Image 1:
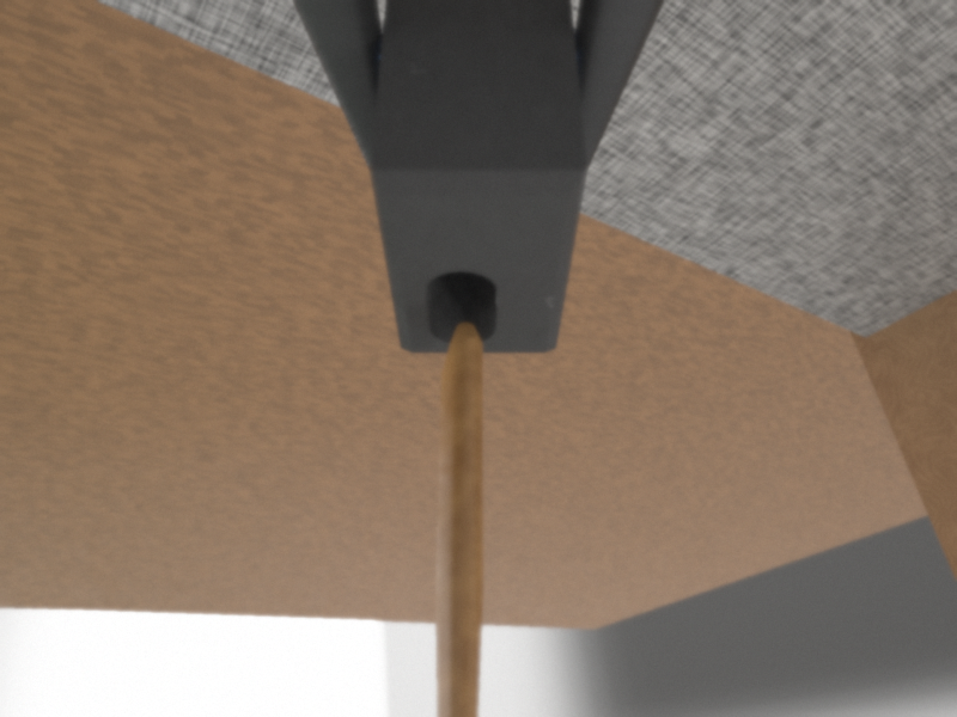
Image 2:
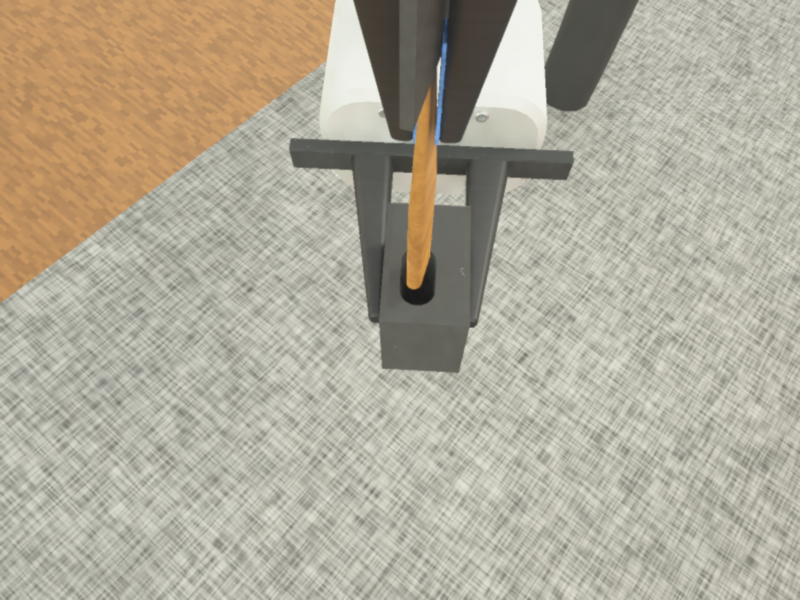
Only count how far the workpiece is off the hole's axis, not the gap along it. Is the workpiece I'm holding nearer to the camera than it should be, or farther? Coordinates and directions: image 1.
It's farther than it should be.
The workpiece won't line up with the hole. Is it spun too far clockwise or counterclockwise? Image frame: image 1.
It's spun 13° too far clockwise.
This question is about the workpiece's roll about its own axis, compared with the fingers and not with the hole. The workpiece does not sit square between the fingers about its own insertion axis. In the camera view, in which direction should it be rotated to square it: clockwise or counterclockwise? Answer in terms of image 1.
Counterclockwise
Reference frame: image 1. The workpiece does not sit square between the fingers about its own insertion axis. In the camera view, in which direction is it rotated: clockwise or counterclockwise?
Clockwise
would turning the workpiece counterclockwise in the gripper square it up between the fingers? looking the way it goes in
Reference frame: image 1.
yes
